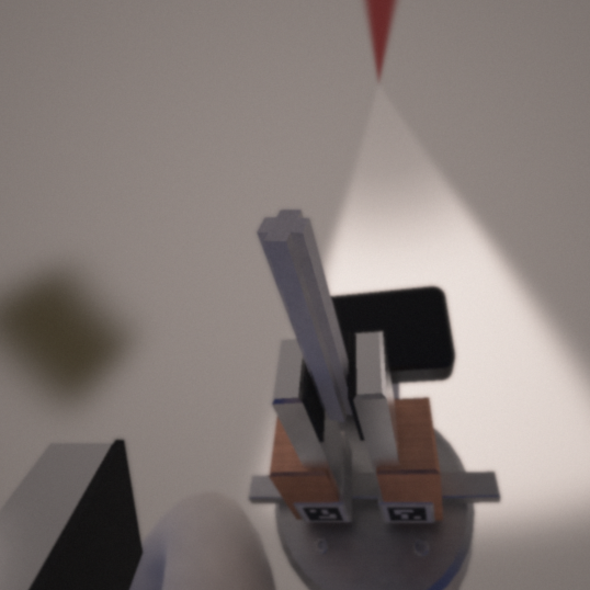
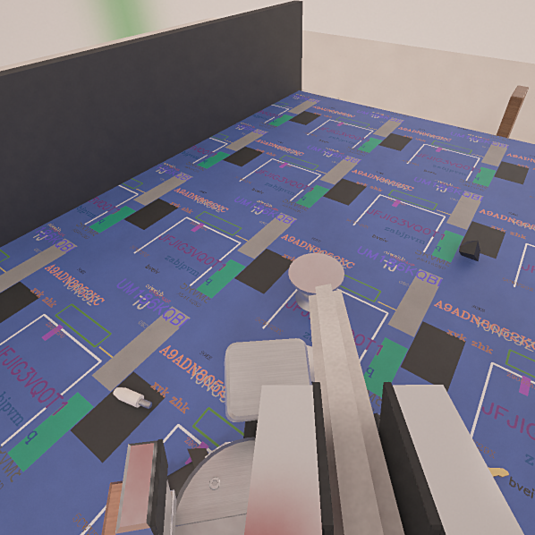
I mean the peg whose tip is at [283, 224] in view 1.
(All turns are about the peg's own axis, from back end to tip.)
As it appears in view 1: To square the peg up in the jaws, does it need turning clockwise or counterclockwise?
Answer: Counterclockwise
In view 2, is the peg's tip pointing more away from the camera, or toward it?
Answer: Away
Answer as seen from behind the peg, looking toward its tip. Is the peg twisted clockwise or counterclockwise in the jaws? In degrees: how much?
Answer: 12° counterclockwise
